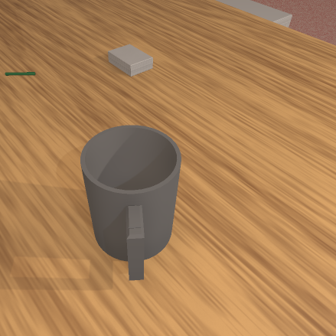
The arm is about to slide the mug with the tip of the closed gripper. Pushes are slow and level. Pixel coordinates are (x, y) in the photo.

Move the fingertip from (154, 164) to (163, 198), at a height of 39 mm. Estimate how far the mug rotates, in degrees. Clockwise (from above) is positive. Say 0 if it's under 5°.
23
